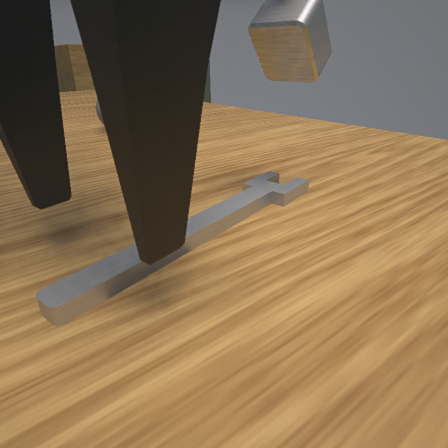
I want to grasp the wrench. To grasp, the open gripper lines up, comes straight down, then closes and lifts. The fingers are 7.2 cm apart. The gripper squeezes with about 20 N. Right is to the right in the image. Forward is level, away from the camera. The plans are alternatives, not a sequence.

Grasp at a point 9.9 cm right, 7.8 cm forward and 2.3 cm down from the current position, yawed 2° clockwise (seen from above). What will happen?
A finger hits the wrench on the way in.

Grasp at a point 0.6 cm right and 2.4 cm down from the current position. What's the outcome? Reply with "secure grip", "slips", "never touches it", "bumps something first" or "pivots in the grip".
secure grip

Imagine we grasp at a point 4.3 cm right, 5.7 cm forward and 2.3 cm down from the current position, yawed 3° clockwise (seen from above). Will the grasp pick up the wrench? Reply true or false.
true

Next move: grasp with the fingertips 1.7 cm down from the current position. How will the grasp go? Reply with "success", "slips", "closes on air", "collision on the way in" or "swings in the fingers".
closes on air

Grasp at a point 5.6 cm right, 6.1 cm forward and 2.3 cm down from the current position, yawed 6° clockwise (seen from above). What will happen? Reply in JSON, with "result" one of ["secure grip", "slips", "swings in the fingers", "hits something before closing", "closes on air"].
{"result": "secure grip"}

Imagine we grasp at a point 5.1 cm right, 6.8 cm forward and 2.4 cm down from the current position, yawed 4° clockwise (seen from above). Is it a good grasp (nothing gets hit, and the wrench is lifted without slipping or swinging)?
Yes.

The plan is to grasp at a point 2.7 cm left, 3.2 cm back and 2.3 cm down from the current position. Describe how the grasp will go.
The fingers miss it, and close on air.

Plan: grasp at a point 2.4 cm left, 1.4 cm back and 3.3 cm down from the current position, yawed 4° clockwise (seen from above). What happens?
A finger hits the table on the way in.

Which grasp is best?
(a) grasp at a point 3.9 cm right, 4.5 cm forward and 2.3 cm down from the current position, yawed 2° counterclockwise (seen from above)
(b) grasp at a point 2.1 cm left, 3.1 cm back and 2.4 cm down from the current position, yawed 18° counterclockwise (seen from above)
(a)

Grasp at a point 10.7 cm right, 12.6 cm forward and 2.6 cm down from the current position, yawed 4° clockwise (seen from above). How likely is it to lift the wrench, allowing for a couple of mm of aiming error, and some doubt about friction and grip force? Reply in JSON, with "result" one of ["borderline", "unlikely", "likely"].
{"result": "unlikely"}
